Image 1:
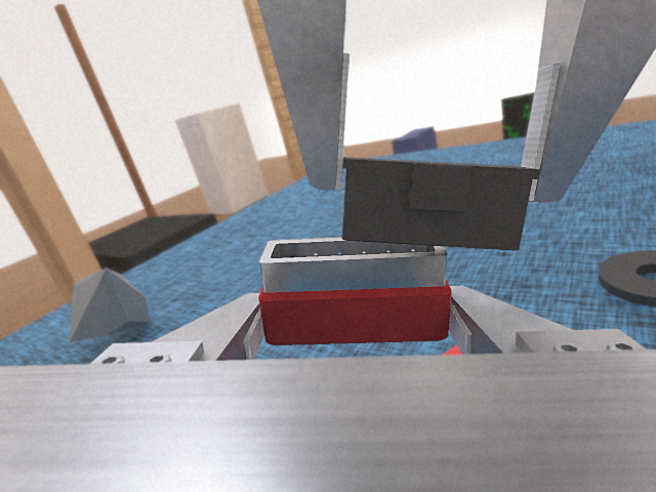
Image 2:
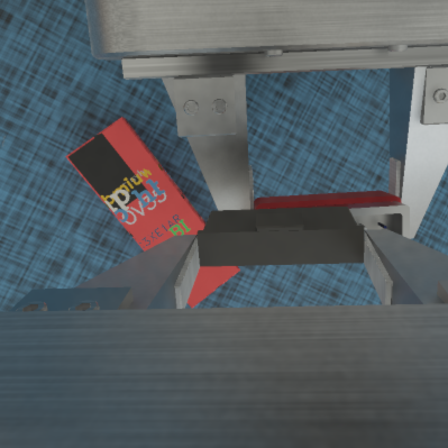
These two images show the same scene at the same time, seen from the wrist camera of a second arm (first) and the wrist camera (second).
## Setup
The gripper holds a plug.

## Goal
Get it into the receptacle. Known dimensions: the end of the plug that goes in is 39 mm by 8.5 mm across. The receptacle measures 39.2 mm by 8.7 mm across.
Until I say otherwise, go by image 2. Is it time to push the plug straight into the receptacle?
Not yet. Swing the plug's rear end 5.8 degrees right and 9.2 degrees up in the image, pivoting on its leading end. Move the plug 17.5 mm right and 3.6 mm down in the image. Then slide it straight in.
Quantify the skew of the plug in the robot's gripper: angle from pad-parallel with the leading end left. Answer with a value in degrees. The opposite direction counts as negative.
0.0
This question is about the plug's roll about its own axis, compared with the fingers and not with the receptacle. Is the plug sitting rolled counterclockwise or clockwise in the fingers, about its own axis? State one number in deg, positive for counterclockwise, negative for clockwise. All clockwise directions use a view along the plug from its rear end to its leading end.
0.0
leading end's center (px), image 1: (426, 241)
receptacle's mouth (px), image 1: (351, 247)
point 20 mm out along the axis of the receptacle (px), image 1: (348, 166)
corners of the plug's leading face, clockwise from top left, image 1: (342, 231), (504, 241), (520, 251), (341, 240)
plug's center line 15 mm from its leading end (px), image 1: (434, 175)
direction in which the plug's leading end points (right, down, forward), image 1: [-0.05, 0.96, 0.27]
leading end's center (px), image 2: (279, 222)
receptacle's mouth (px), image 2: (337, 231)
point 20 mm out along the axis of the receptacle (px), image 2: (357, 249)
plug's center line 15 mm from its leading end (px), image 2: (280, 243)
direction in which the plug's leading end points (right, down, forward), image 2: [0.05, -0.26, 0.96]
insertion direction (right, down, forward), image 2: [-0.06, -0.10, 0.99]
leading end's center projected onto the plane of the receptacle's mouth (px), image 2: (278, 220)
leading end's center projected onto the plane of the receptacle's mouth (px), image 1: (426, 252)
